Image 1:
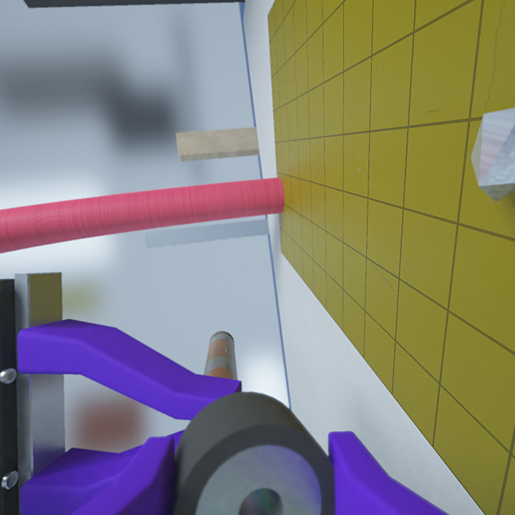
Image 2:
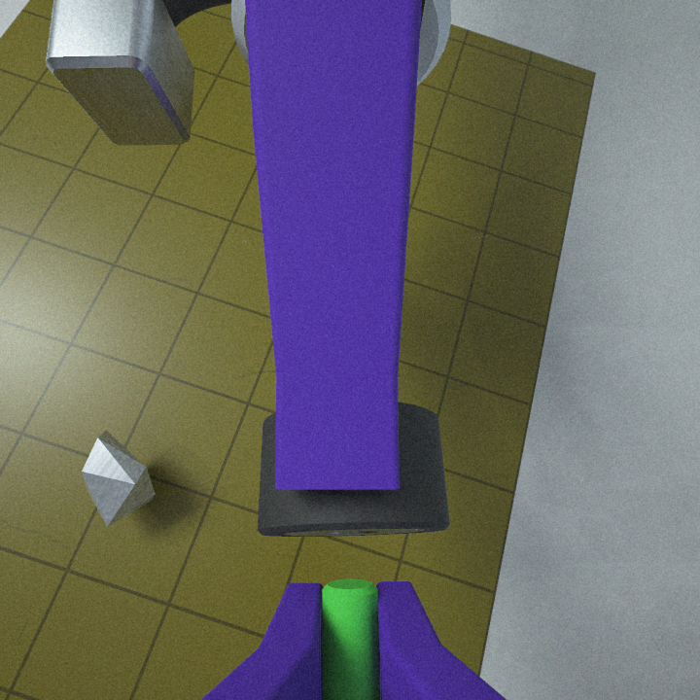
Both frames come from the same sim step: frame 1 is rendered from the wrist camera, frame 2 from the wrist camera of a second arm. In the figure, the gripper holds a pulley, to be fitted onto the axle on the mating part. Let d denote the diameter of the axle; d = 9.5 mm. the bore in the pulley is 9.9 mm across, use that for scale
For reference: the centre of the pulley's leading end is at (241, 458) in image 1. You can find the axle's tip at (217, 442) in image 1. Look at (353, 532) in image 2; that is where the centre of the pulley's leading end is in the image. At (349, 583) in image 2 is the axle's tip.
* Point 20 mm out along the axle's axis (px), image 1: (215, 488)
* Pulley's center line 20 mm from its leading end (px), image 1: (260, 509)
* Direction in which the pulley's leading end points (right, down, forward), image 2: [0.03, 0.91, -0.41]
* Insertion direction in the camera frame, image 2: [0.01, 0.96, -0.27]
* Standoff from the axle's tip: 7 mm
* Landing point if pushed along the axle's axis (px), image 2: (354, 575)
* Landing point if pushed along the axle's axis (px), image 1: (240, 443)
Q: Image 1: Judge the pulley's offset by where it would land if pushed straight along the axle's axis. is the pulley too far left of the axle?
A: no
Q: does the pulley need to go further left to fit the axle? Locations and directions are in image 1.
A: yes
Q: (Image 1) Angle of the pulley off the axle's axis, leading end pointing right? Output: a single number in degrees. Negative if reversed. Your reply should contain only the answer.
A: -9
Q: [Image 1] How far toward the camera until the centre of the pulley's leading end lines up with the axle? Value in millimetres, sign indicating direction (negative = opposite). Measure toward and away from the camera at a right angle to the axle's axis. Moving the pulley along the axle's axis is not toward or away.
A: 1
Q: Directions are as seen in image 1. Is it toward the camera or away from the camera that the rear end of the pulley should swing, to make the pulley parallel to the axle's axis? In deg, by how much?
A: Away, 1°
